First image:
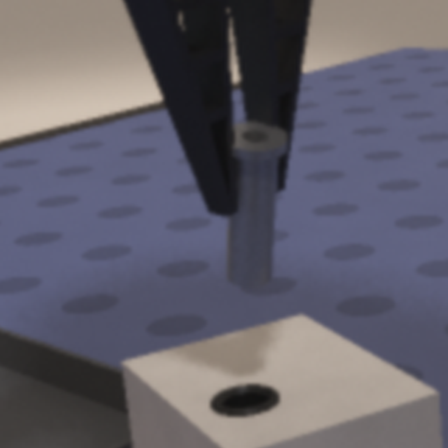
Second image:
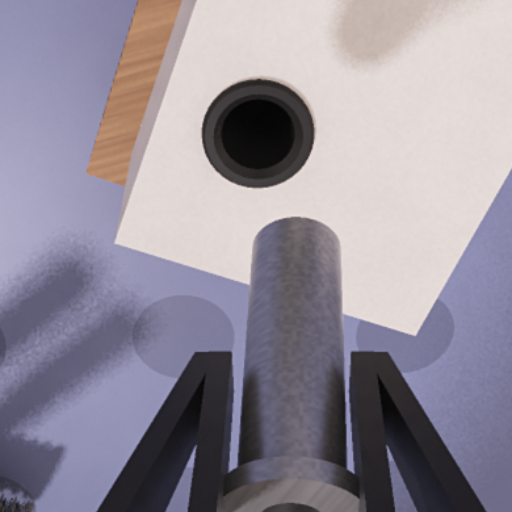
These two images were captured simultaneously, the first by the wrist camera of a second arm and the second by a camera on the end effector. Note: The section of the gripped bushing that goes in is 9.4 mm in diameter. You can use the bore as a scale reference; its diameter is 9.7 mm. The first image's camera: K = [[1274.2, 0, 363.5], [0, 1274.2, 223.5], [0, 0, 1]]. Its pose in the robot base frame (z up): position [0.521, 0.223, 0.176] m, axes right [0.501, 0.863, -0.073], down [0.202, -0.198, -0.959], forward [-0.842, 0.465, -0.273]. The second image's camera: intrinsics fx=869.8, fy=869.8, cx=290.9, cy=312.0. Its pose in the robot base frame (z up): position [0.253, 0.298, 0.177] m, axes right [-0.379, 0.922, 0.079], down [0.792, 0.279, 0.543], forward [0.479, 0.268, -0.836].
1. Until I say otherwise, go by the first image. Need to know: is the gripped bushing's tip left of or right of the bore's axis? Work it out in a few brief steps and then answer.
Tip at (249, 275), bore at (244, 397)
Gap along the axis ≈ 26.4 mm
Pushed straight in, it lands at (261, 394)
Its miss has a component of 16.6 px right
Scale that way ≈ 4.77 px/mm
Offset = 16.6 / 4.77 = 3.5 mm
Final answer: right

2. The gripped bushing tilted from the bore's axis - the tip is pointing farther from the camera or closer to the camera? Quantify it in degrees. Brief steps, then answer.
If it were straight, the gripped bushing would be seen about 72° from end-on
It's seen about 58° from end-on
Its back end leans 72 - 58 = 14° closer to the camera, so its tip points farther from the camera
Final answer: farther, 14 degrees

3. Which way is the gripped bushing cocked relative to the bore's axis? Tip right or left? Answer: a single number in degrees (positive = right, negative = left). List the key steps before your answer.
Tip at (249, 275)
30 mm back along its center line: (254, 144)
If it were straight, that would be at (234, 132)
The difference has a component of 18.1 px right
At about 5.11 px/mm, that's 18.1 / 5.11 = 3.5 mm
Its back end leans asin(3.5 / 30) = 7° that way, so its tip points left
Final answer: -7

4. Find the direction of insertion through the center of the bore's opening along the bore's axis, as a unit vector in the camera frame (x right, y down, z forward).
[0.07, 0.96, 0.27]

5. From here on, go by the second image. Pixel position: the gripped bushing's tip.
(296, 250)

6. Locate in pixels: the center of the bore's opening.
(258, 137)

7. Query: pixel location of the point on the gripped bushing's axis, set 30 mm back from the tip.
(291, 501)

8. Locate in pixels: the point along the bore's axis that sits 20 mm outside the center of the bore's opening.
(267, 205)

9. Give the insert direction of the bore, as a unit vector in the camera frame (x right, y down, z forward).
[-0.08, -0.54, 0.84]

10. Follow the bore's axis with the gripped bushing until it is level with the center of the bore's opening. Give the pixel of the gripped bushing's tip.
(279, 153)

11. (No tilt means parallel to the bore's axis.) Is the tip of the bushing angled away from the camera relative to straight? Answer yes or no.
no

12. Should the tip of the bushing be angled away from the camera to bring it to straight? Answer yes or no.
yes
